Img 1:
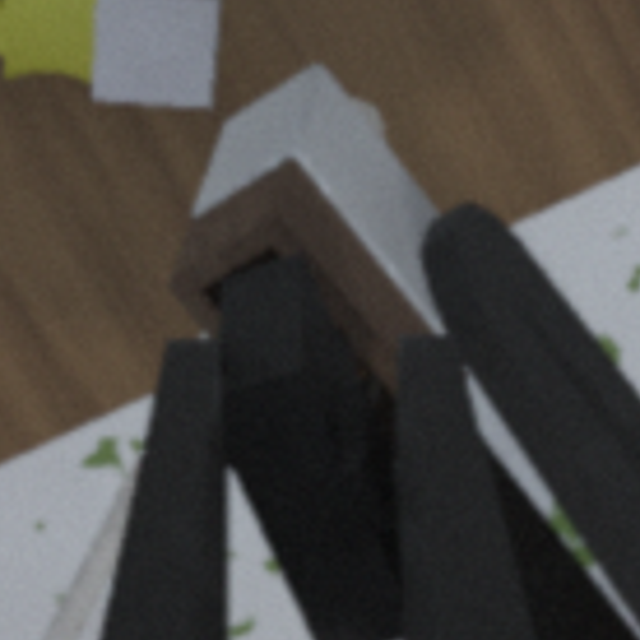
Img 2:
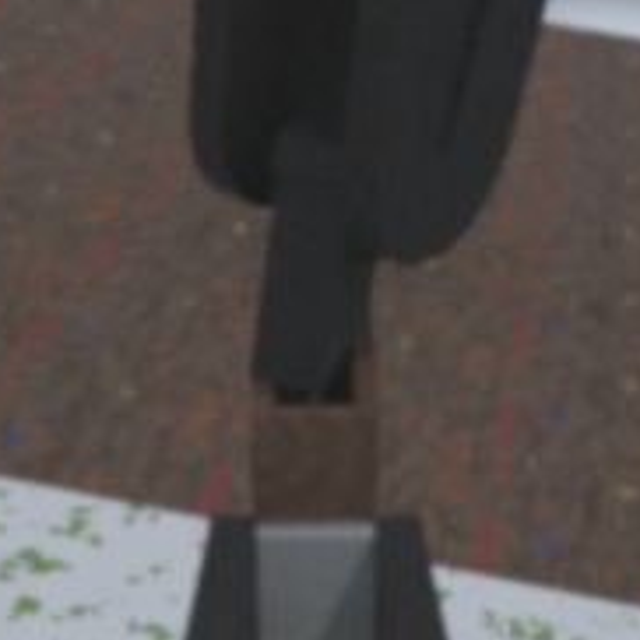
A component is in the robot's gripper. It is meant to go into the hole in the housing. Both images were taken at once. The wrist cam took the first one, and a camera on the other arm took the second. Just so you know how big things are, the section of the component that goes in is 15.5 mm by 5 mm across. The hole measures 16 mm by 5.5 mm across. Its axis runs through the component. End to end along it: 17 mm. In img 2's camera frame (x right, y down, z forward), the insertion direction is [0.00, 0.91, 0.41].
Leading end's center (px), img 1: (312, 373)
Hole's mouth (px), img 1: (316, 365)
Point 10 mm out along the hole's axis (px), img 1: (296, 457)
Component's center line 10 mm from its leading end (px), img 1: (312, 453)
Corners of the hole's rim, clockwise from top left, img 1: (199, 290), (272, 244), (430, 439), (358, 481)
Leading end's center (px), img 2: (311, 344)
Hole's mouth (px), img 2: (314, 353)
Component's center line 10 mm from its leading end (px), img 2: (331, 213)
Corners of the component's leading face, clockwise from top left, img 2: (304, 297), (368, 312), (320, 397), (248, 380)
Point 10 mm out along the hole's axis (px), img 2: (313, 222)
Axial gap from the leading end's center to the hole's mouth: 0.7 mm
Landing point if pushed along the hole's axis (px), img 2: (311, 353)
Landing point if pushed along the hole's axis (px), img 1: (313, 367)
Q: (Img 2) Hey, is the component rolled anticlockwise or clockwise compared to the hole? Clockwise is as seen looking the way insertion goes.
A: Clockwise
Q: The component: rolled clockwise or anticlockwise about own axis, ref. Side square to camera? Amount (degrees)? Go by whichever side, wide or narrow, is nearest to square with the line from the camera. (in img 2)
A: Clockwise, 10°
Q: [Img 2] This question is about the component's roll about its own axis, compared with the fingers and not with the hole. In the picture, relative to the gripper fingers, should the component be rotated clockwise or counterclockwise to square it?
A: It should be rotated clockwise.
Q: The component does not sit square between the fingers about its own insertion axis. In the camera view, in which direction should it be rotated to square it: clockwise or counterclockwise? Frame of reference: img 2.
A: Clockwise
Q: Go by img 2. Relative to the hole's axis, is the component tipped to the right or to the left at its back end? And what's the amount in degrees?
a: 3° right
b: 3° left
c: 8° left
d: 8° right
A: d
